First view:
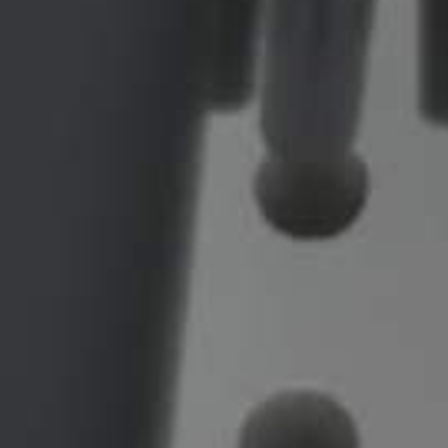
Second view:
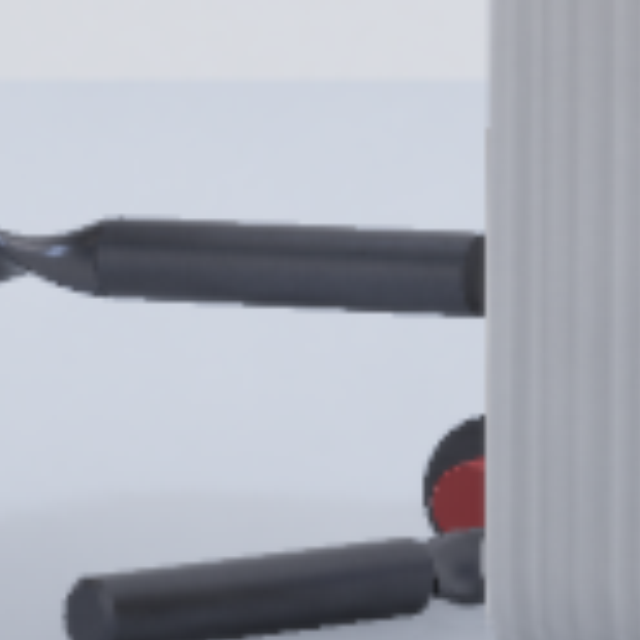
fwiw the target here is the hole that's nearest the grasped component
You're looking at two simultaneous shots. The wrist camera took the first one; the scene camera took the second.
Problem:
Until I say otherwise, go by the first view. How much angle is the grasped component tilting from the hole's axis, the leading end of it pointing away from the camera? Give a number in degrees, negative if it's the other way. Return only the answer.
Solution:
1
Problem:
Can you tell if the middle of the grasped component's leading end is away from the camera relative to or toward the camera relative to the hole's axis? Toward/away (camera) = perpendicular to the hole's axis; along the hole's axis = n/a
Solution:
away
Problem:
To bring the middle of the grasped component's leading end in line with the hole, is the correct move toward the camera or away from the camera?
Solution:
toward
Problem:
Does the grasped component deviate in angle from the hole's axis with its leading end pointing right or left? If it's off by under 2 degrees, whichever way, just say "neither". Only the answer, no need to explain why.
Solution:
left
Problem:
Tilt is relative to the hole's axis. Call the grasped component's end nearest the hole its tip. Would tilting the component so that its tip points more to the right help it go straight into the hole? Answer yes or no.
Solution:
yes
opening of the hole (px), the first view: (311, 183)
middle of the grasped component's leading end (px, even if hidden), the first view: (308, 123)
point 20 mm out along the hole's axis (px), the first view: (299, 76)
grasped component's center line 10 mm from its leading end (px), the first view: (313, 68)
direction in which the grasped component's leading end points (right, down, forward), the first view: [-0.07, 0.56, 0.83]
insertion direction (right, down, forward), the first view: [0.02, 0.56, 0.83]
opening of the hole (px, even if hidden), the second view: (570, 259)
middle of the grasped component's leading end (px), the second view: (490, 275)
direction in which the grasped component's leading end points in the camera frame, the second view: [0.91, -0.01, -0.42]
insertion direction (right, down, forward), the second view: [0.94, -0.01, -0.35]
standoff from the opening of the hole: 7.7 mm
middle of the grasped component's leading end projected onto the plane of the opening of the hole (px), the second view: (570, 278)
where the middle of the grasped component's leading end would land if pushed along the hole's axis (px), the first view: (313, 163)
